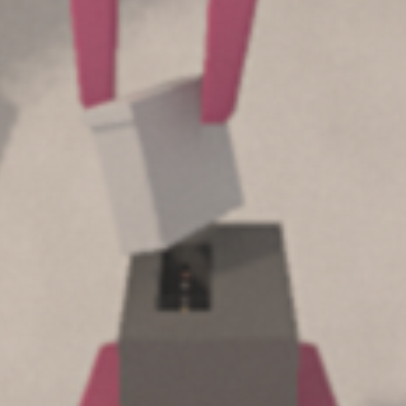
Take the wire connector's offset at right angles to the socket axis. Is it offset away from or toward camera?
Away

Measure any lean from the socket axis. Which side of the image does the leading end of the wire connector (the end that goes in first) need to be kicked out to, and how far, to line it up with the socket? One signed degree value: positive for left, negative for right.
12°

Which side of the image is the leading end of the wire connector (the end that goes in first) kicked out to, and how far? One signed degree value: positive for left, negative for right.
-12°

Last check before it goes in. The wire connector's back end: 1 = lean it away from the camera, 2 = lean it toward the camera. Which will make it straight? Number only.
2

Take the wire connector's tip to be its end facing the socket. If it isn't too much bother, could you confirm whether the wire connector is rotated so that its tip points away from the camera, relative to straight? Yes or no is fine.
No
